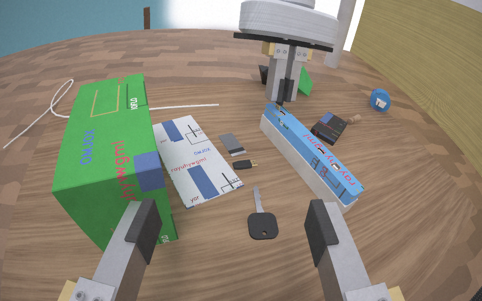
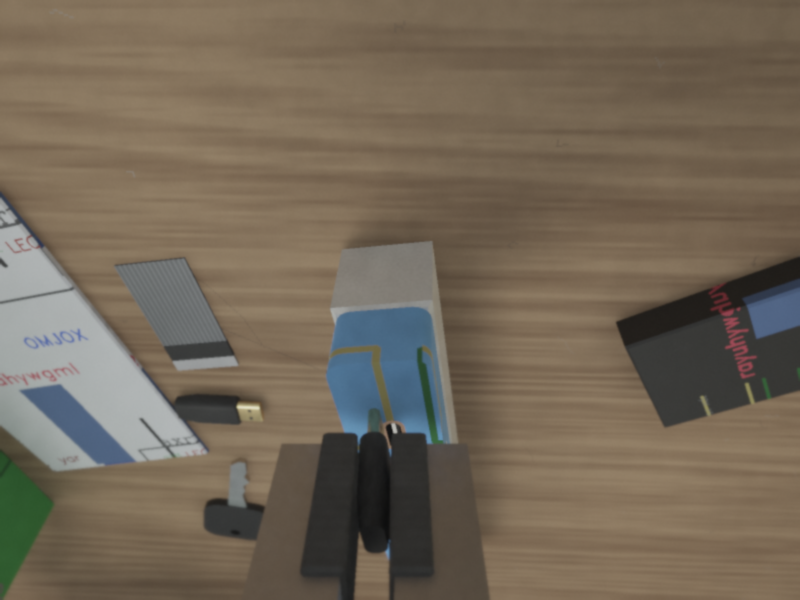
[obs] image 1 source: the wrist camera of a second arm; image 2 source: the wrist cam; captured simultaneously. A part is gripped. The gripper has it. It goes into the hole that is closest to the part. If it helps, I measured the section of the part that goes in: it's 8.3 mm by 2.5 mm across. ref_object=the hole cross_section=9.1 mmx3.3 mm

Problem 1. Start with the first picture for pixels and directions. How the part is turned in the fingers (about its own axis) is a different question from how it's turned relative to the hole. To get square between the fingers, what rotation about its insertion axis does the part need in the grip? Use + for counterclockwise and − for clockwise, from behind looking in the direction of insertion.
-7.3°
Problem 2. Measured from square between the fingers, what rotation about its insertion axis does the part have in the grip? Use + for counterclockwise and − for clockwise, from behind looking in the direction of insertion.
7.3°
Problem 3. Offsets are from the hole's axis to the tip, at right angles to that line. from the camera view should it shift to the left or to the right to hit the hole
to the right
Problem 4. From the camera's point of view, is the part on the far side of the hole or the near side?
The far side
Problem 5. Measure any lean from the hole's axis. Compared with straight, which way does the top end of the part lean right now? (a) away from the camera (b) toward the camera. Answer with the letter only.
a
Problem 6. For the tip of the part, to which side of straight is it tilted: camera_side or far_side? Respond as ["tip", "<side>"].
["tip", "camera_side"]
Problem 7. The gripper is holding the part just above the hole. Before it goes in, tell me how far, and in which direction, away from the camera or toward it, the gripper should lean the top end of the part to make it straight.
6.2 degrees, toward the camera
